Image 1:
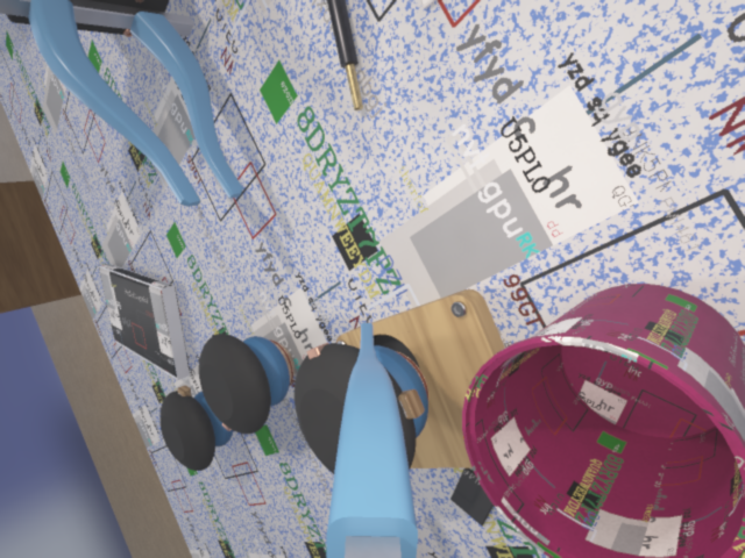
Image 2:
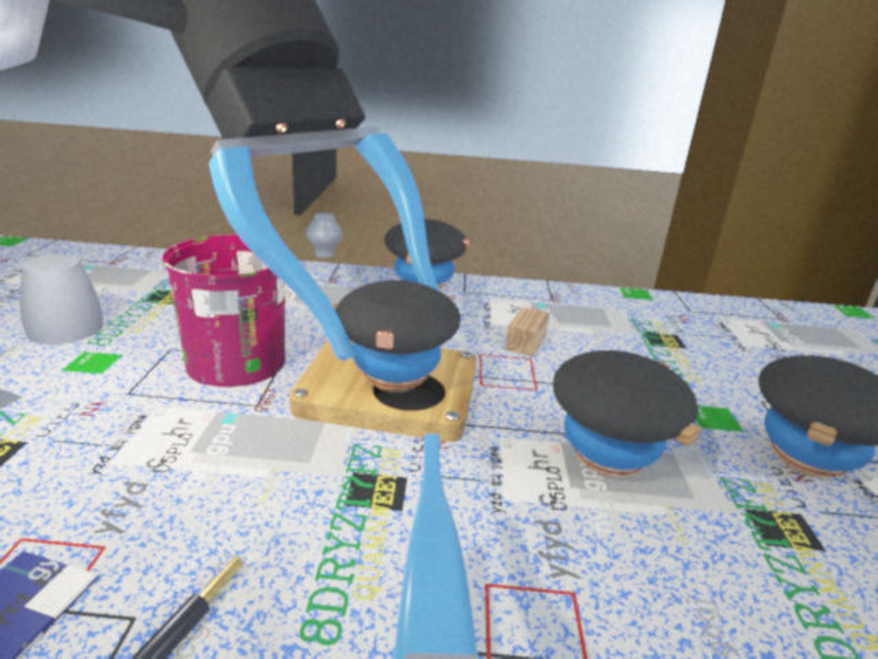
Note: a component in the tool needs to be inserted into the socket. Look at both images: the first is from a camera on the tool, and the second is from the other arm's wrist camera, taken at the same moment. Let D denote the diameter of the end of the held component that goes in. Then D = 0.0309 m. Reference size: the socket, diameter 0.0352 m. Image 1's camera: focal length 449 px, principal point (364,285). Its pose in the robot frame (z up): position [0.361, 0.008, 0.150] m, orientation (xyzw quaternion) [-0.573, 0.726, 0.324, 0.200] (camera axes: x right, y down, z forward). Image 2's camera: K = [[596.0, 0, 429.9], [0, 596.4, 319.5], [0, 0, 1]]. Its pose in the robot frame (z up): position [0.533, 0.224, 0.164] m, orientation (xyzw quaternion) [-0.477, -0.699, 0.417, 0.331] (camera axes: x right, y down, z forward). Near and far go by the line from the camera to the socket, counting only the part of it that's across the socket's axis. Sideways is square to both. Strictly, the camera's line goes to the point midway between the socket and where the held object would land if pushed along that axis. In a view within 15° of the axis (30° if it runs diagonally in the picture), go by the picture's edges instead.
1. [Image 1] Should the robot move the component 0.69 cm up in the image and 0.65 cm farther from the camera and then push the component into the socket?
Yes. It's already straight, so go ahead.
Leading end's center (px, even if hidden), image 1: (405,380)
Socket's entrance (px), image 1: (389,371)
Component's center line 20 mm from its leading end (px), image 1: (375,399)
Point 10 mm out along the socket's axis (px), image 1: (375,380)
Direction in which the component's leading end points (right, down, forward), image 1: [0.66, -0.24, 0.71]
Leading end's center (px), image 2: (395,380)
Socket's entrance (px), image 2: (409,390)
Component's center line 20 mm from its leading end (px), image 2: (397,344)
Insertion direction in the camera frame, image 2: [-0.06, 0.90, 0.43]
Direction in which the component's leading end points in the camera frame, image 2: [-0.06, 0.90, 0.43]
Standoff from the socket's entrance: 0.10 cm
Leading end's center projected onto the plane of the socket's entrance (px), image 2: (395,382)
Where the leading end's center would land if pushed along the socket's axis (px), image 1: (406,379)

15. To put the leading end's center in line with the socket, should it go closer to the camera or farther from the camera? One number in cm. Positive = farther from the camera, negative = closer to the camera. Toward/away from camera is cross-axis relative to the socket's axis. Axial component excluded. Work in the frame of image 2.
-0.64

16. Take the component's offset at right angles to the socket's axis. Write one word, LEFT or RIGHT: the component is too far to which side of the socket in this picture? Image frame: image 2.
LEFT

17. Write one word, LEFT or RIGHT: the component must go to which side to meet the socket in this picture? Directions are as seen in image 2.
RIGHT
